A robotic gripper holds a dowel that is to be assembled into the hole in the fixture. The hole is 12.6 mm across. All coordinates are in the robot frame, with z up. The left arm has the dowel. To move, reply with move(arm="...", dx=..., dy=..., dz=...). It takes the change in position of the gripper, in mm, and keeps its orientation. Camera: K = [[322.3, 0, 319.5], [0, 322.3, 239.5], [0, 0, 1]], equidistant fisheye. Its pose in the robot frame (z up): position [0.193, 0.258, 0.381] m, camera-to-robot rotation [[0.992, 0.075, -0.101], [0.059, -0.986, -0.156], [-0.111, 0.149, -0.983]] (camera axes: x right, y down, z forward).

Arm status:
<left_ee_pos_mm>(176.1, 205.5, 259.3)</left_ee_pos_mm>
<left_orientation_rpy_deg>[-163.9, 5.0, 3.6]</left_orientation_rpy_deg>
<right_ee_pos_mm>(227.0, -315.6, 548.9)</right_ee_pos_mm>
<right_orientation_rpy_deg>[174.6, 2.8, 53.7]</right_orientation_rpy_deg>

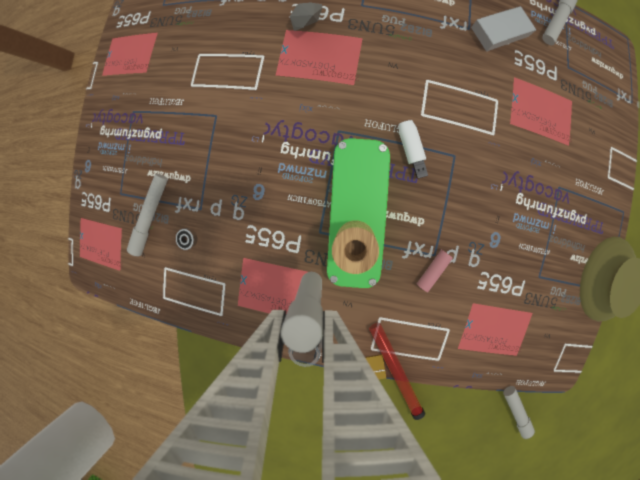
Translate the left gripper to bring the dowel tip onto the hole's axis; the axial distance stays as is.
move(arm="left", dx=23.9, dy=20.1, dz=0.0)
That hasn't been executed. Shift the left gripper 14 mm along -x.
move(arm="left", dx=-14.0, dy=0.0, dz=0.0)
